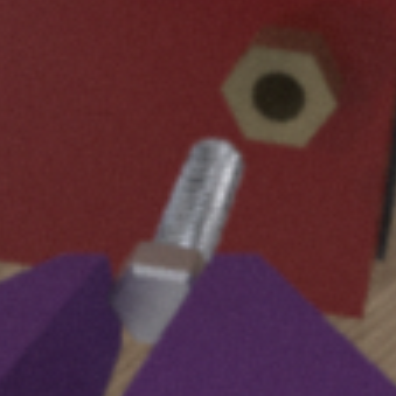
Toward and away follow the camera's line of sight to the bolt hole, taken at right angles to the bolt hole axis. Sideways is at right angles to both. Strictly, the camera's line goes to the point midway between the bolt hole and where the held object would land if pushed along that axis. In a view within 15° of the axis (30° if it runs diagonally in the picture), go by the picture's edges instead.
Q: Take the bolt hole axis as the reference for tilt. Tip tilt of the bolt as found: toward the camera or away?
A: As found, the tip is tilted 6° toward the camera.
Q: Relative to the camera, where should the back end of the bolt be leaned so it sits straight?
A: Toward the camera
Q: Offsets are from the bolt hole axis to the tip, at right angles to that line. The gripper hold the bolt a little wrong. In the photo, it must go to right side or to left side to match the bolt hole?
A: Right side
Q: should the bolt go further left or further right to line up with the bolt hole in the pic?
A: further right
